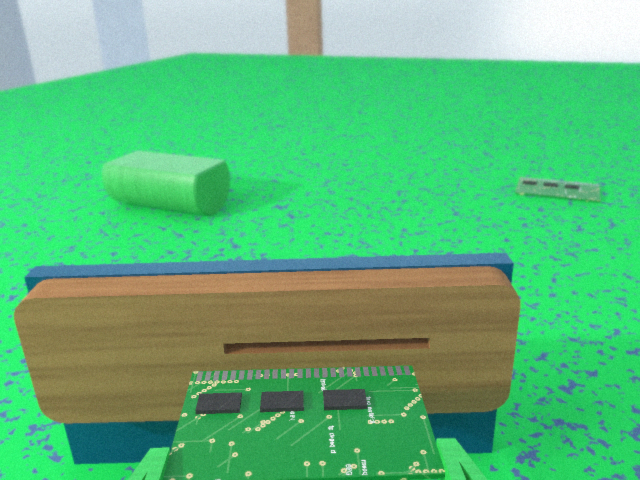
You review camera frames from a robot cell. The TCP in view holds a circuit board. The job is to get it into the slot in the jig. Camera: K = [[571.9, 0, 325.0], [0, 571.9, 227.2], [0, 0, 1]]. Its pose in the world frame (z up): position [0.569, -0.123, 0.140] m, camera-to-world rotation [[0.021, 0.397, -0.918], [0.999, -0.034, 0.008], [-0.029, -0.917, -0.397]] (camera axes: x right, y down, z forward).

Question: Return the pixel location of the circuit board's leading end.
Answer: (303, 370)
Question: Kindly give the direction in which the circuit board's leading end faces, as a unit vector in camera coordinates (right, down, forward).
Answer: [-0.05, -0.38, 0.93]
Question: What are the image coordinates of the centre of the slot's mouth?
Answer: (326, 346)
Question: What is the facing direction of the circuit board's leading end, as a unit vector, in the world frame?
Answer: [-1.00, -0.03, -0.02]
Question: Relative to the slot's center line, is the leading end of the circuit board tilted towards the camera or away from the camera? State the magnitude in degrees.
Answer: 1° away
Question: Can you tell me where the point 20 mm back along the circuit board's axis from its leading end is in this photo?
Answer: (304, 427)
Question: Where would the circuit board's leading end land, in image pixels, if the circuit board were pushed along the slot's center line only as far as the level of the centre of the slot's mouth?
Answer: (304, 338)
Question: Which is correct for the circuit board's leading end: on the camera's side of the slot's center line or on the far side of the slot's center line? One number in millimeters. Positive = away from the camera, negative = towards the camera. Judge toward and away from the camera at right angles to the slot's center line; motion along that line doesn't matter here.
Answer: -2
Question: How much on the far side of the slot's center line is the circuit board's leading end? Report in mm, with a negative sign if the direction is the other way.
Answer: -2
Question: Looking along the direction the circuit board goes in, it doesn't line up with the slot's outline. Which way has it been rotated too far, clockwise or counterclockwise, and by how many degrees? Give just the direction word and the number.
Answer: clockwise 2
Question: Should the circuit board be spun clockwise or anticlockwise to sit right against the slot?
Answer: anticlockwise
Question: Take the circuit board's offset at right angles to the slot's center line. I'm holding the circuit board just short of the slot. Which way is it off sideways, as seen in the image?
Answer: Left.
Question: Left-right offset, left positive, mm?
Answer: 6 mm
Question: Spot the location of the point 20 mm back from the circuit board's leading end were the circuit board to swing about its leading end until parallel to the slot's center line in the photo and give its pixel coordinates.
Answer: (300, 429)
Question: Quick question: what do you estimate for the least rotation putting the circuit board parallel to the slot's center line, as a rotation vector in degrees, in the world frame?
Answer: [0, 1, -2]
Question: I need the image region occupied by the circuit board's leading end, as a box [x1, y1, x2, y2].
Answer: [195, 364, 409, 376]
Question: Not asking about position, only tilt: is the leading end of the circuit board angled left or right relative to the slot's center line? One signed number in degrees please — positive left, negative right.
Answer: 2
